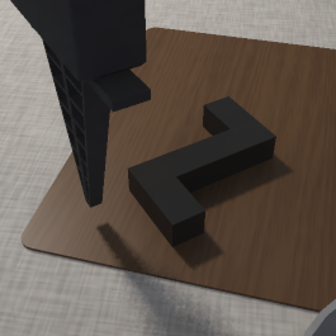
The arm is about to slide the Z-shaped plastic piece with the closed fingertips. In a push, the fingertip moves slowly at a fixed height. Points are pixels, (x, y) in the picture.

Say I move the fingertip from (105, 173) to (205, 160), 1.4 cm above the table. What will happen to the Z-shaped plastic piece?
It slides, and turns counterclockwise by about 15° (seen from above).
